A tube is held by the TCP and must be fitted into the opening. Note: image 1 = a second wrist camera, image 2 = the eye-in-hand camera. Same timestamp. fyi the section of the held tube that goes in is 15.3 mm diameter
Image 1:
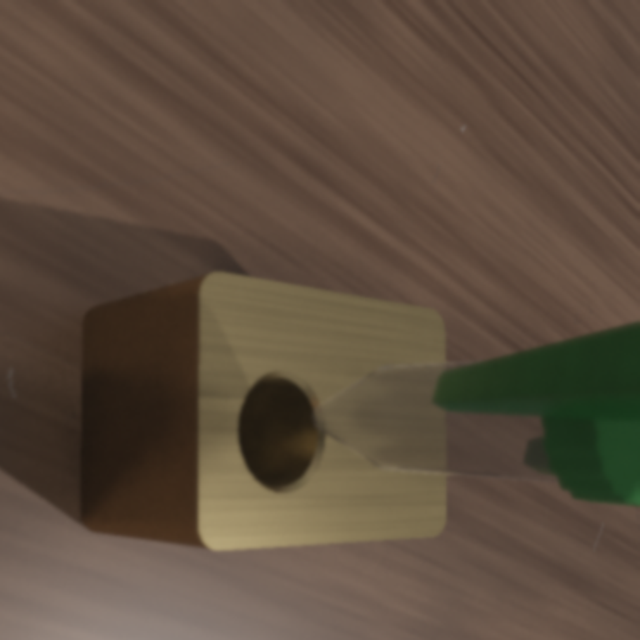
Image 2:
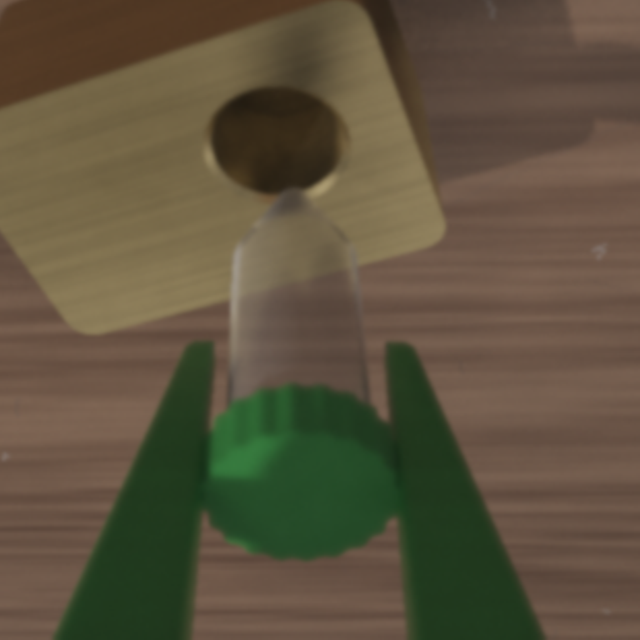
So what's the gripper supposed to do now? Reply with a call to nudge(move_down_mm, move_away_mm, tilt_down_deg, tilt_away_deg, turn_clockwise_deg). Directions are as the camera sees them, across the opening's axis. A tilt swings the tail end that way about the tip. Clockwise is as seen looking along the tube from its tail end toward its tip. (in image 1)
nudge(2.2, 1.7, -3, 2, 0)
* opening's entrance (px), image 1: [283, 431]
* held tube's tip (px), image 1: [320, 417]
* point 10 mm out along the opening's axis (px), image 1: [328, 430]
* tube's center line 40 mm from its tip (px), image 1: [567, 419]
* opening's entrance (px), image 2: [277, 147]
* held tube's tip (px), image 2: [293, 199]
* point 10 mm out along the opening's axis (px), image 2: [275, 191]
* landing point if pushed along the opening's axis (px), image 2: [294, 154]
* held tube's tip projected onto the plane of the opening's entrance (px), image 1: [275, 419]
